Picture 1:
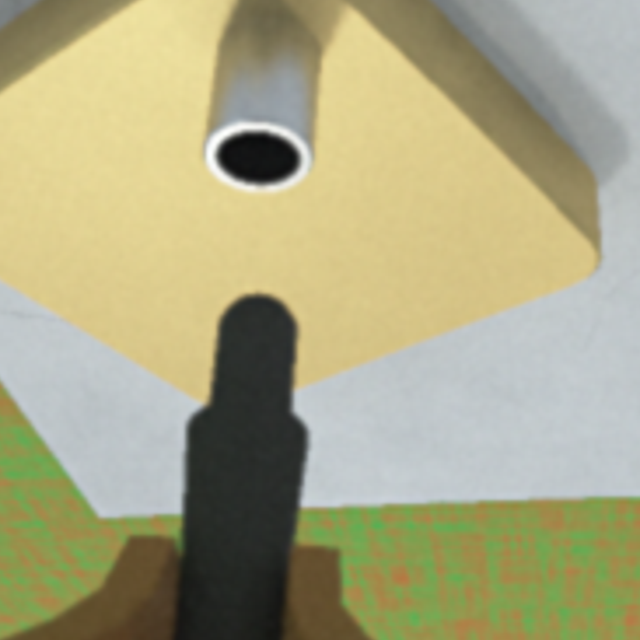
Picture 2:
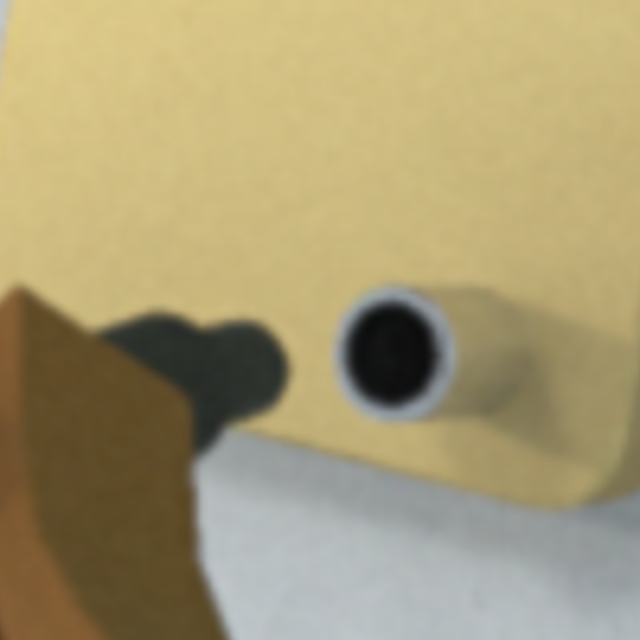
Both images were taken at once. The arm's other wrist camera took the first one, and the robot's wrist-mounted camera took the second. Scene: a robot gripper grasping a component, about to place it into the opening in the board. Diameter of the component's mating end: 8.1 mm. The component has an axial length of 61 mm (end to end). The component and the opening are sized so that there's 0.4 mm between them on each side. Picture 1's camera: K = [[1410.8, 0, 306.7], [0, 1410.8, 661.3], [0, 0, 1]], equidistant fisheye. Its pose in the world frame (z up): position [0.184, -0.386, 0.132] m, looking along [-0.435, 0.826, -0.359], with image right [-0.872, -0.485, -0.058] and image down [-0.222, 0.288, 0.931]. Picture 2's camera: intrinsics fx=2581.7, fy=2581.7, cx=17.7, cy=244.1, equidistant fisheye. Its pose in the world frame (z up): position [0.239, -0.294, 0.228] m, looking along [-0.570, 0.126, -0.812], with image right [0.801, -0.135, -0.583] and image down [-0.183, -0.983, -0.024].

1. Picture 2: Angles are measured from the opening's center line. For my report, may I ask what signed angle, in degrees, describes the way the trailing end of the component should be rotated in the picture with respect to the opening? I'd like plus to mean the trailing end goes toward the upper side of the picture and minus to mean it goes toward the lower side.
+5.6°

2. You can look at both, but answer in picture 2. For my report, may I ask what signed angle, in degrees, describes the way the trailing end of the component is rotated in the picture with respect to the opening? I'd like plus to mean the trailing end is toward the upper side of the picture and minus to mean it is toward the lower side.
-5.6°

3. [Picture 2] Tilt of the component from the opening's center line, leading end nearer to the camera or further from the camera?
further

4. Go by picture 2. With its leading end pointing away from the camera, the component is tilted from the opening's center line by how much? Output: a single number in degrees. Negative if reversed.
3.8

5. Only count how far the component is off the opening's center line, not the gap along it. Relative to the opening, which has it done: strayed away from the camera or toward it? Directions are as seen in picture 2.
away

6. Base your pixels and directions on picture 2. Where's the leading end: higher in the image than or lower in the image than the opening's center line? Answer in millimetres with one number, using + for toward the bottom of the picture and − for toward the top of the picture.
0.7
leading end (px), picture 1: (259, 313)
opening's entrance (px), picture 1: (258, 158)
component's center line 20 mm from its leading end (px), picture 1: (243, 475)
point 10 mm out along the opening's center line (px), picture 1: (250, 229)
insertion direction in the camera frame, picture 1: [0.06, -0.93, 0.36]
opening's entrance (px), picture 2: (390, 354)
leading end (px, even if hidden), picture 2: (254, 366)
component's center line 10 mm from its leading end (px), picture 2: (196, 380)
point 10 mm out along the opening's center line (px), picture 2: (335, 355)
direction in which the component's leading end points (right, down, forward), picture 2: [0.52, -0.07, 0.85]
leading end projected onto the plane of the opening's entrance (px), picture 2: (374, 362)
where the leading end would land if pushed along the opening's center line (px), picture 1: (274, 161)

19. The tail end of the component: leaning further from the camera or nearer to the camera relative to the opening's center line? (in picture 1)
nearer

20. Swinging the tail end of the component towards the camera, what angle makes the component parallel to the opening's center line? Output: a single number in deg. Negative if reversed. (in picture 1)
-6.7
